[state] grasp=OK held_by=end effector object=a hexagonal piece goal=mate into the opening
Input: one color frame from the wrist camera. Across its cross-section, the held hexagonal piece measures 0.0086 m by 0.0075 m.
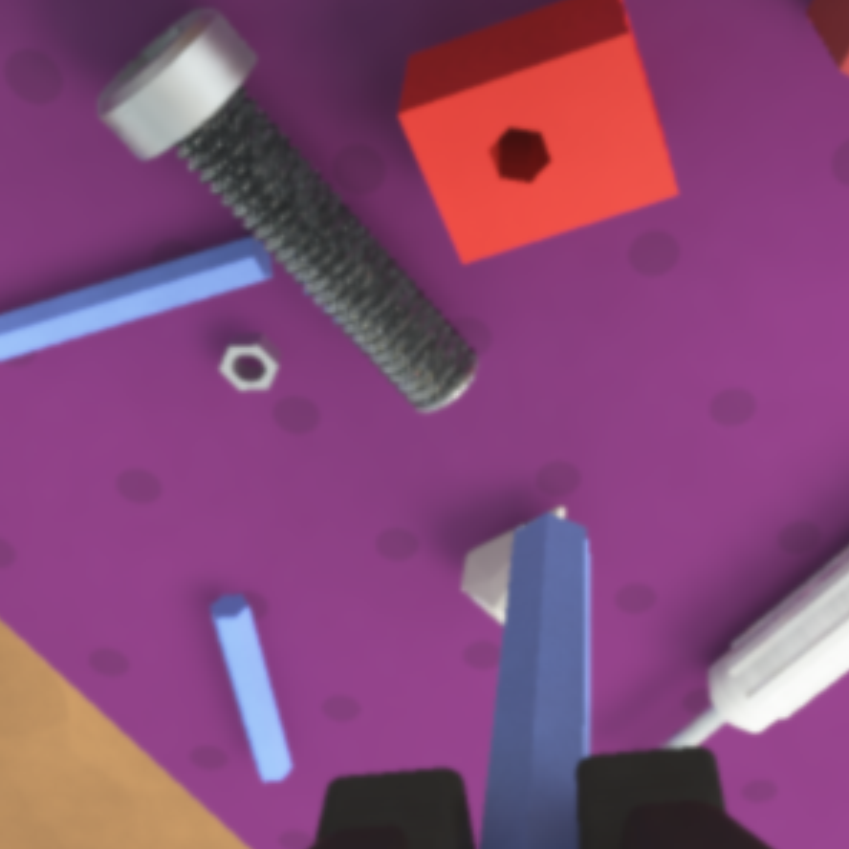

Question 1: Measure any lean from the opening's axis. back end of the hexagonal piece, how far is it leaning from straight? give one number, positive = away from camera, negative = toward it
-11°
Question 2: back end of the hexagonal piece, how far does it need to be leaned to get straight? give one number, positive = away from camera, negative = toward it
+11°
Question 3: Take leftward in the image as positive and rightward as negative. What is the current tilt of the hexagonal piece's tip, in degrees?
-3°
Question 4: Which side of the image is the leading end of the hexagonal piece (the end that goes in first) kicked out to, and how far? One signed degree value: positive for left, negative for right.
-3°
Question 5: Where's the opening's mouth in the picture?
[520, 155]
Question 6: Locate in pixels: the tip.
[551, 548]
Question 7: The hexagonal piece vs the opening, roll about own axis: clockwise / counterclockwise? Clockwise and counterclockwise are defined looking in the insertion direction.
clockwise
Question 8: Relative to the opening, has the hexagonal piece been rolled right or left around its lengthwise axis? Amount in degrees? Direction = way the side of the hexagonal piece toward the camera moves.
13 degrees right
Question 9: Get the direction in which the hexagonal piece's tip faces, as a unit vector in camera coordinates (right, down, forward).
[0.04, -0.44, 0.90]
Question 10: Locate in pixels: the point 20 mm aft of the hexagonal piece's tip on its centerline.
[545, 664]
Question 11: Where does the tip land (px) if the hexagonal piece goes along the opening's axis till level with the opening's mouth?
[537, 197]
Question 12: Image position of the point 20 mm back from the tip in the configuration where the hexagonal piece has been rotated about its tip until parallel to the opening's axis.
[558, 695]
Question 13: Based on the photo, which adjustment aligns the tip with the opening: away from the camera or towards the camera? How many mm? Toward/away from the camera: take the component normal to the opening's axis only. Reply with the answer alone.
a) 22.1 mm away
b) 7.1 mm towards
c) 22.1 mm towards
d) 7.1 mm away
b
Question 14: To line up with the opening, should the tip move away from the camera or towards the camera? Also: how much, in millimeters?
7.1 mm towards
